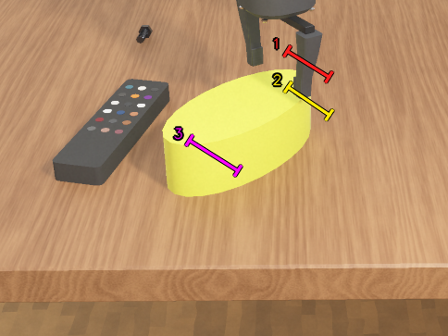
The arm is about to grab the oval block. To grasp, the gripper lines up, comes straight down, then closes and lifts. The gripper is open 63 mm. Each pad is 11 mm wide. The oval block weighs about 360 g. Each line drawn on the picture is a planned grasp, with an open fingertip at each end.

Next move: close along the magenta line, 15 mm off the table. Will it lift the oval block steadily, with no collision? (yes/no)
no
